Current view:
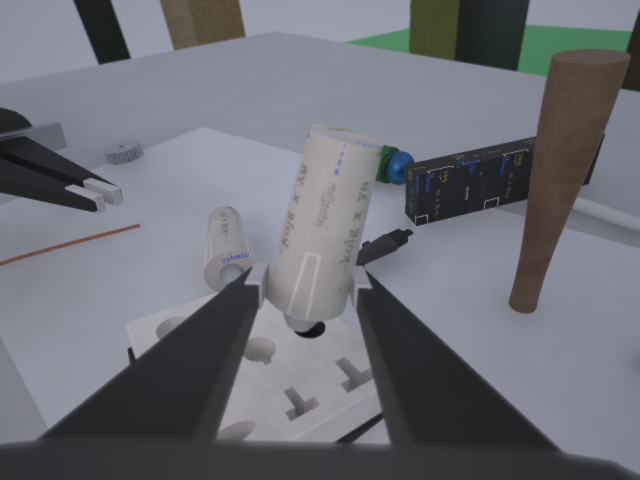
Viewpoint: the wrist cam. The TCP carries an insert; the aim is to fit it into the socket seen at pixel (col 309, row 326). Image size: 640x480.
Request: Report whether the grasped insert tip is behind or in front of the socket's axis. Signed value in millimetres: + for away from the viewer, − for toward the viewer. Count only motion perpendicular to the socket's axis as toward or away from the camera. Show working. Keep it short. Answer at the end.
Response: Tip at (298, 323), socket at (309, 326)
Gap along the axis ≈ 20.4 mm
Pushed straight in, it lands at (297, 359)
Its miss has a component of 32.9 px toward the viewer
Scale that way ≈ 1.6 px/mm
Offset = 32.9 / 1.6 = 20.6 mm
Final answer: -20.6
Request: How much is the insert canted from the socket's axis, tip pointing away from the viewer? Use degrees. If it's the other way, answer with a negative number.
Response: -4
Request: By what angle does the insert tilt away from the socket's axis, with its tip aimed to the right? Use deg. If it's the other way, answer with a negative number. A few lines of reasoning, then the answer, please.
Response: Tip at (298, 323)
50 mm back along its center line: (327, 210)
If it were straight, that would be at (300, 210)
The difference has a component of 27.1 px to the right
At about 2.91 px/mm, that's 27.1 / 2.91 = 9.3 mm
Its rear end leans asin(9.3 / 50) = 11° that way, so its tip points to the left
Final answer: -11
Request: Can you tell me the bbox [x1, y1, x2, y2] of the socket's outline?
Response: [293, 316, 325, 338]
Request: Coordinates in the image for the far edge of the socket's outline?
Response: (309, 316)
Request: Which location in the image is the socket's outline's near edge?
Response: (309, 338)
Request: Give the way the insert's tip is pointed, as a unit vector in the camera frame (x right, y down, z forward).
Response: [-0.22, 0.88, 0.43]
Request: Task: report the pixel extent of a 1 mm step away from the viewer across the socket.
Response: 1.4
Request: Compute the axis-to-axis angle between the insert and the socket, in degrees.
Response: 11°
